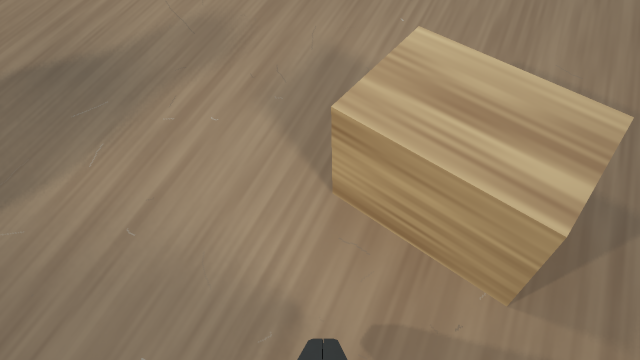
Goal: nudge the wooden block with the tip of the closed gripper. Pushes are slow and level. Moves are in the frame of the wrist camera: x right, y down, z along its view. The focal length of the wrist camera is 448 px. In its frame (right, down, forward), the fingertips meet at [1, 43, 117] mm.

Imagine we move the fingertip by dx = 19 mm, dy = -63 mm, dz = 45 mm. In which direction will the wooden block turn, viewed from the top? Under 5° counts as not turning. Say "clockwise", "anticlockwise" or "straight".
clockwise
